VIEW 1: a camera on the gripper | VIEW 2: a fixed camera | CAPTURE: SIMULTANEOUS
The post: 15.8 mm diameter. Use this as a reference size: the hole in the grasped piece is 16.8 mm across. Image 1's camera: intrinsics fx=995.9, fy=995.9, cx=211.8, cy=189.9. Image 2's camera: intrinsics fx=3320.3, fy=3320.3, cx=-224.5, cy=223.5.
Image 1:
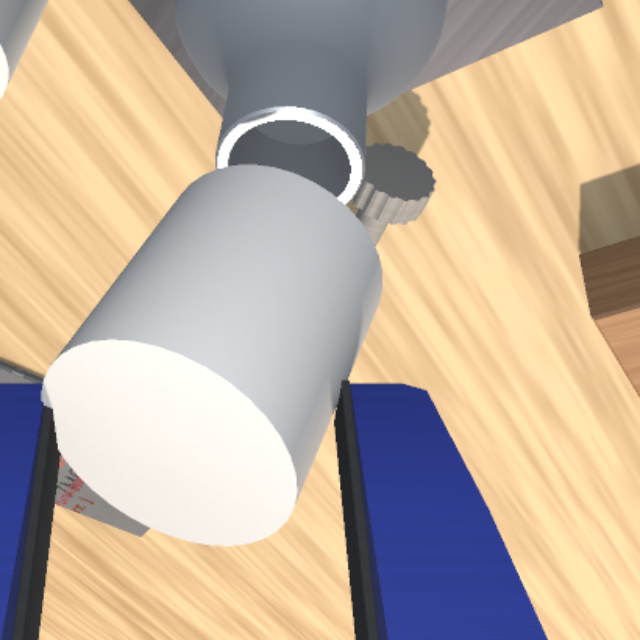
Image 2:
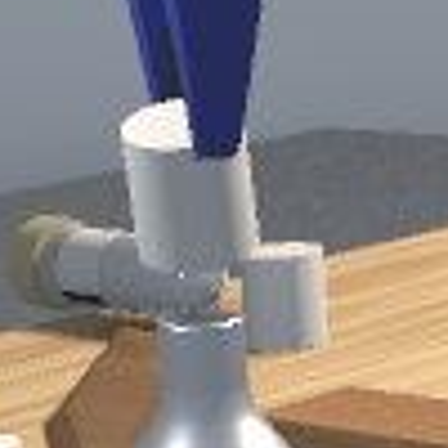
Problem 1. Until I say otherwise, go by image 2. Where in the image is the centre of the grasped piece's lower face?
(199, 248)
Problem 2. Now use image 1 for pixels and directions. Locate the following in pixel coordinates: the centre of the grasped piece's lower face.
(273, 259)
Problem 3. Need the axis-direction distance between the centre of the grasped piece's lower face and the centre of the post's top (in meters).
0.0128 m
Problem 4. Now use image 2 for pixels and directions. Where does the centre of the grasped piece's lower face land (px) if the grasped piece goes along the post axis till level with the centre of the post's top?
(203, 318)
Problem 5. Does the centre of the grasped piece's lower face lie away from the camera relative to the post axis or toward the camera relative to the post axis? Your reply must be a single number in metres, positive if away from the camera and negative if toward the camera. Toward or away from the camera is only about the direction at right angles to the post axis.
-0.0004
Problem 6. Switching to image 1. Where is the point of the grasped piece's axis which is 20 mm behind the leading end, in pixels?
(188, 405)
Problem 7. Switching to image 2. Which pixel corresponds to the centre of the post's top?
(200, 318)
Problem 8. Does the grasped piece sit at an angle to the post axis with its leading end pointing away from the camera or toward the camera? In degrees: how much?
Away, 16.0°
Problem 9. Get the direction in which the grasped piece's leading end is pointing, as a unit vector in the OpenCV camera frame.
[0.18, 0.89, 0.41]
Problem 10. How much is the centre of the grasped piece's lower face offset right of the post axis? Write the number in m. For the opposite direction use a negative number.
+0.0007
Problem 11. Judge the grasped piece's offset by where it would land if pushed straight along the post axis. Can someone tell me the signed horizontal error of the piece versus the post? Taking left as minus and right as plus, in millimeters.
+0.7 mm
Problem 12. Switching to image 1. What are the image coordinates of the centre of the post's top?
(289, 168)
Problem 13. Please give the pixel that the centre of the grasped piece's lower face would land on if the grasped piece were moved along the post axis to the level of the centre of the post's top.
(283, 172)
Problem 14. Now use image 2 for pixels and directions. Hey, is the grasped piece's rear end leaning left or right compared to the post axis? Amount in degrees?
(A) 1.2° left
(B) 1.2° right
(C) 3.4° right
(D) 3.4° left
D
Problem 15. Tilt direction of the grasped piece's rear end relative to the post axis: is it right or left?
Left
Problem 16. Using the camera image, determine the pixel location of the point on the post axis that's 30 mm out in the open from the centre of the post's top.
(188, 154)
